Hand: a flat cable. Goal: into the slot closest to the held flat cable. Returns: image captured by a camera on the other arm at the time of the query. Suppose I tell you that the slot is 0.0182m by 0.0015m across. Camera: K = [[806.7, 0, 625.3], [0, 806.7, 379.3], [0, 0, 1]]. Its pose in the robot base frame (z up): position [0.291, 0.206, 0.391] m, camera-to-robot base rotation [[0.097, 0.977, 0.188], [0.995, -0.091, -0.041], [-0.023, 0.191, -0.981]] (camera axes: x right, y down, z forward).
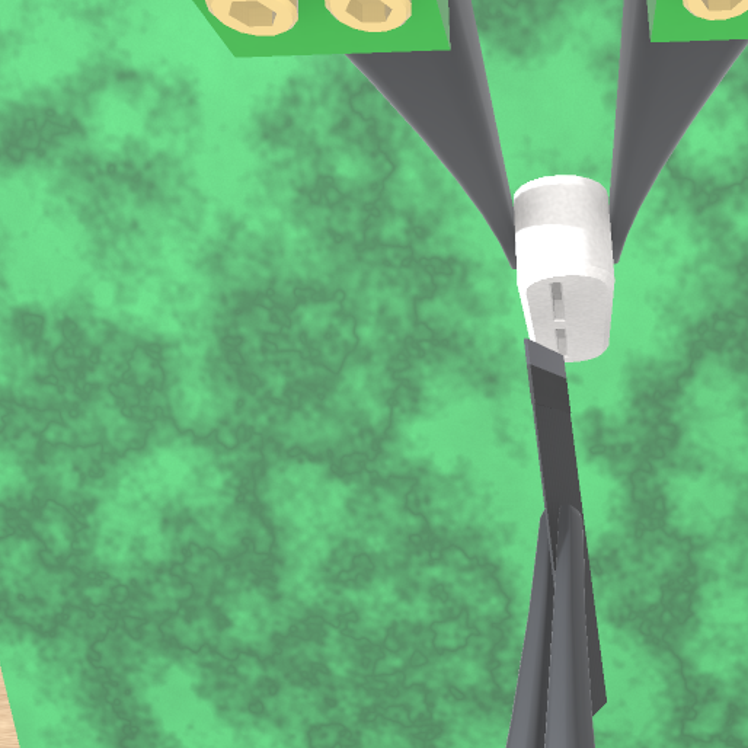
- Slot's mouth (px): (557, 303)
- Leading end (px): (544, 347)
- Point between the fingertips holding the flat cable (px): (561, 510)
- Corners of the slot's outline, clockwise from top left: (550, 283), (560, 282), (563, 320), (555, 321)
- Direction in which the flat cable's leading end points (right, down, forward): [-0.14, -0.98, 0.16]
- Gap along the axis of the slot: 0.78 cm
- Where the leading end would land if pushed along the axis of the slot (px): (542, 301)

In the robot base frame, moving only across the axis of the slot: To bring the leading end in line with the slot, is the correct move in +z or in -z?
-z

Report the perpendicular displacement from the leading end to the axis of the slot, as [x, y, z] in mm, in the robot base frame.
[0.6, 2.3, -1.3]

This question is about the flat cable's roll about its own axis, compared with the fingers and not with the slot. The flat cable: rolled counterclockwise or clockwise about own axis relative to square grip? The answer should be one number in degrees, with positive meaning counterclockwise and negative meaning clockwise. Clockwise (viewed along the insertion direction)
-9

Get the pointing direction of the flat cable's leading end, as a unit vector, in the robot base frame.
[-0.94, -0.05, -0.34]

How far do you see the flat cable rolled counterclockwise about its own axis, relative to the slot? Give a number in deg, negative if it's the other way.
18

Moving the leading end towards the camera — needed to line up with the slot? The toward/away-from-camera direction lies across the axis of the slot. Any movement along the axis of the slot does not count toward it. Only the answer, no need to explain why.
No

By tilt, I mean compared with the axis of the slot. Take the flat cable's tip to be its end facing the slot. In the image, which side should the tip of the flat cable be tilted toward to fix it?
Right

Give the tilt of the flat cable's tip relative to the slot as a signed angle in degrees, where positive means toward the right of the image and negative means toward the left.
-4°

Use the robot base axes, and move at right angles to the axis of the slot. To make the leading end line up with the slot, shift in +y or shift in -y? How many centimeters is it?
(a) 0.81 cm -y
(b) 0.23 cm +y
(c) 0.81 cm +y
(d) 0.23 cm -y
b

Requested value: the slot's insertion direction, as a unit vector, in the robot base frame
[-0.91, 0.00, -0.42]

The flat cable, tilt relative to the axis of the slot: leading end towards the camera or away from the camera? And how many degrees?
5° towards

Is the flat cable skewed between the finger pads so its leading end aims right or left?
Right
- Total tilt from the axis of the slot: 6°
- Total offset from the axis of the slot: 0.27 cm
